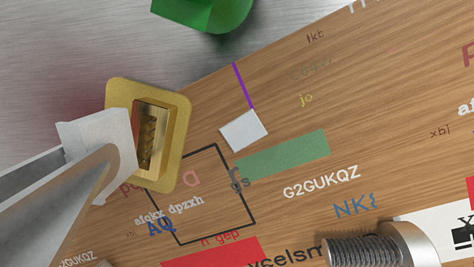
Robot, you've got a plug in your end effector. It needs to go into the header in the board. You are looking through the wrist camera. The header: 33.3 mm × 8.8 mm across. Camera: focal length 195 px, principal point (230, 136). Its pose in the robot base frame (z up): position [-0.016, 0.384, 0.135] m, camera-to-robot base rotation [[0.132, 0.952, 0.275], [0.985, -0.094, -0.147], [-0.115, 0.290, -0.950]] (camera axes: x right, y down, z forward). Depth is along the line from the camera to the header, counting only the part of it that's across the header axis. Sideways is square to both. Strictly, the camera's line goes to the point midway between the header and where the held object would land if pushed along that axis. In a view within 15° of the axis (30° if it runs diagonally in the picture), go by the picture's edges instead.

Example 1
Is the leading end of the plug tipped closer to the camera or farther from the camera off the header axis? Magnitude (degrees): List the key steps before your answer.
If it were straight, the plug would be seen about 39° from end-on
It's seen about 41° from end-on
Its tail end leans 41 - 39 = 2° farther from the camera, so its leading end points closer to the camera
Final answer: closer, 2°
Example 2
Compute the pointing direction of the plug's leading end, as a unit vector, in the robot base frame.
[-0.08, 0.02, -1.00]
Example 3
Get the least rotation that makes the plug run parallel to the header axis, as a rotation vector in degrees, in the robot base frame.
[-1, -4, 0]
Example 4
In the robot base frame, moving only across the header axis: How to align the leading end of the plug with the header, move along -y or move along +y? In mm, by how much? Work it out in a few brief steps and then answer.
Move down in the image ≈ 6.6 mm, along [0.94, 0.35, 0.00]
Move farther from the camera ≈ -1.7 mm, along [0.35, -0.94, 0.00]
y: 6.6 × 0.35 + -1.7 × -0.94 = 3.9 mm
Final answer: +y, 3.9 mm
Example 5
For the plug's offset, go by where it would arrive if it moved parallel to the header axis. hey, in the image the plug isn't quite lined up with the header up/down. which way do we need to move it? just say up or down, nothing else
down
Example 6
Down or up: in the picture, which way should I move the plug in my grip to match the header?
down
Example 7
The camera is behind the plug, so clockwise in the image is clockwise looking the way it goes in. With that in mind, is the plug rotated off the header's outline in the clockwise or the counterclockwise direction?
It's rotated off in the counterclockwise direction.
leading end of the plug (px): (126, 139)
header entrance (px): (145, 143)
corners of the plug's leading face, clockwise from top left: (111, 107), (127, 107), (139, 168), (124, 167)
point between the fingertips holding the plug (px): (101, 153)
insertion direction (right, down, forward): [0.11, -0.29, 0.95]
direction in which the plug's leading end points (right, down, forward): [0.12, -0.37, 0.92]
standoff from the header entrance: 9.3 mm
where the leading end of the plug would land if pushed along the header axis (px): (136, 134)
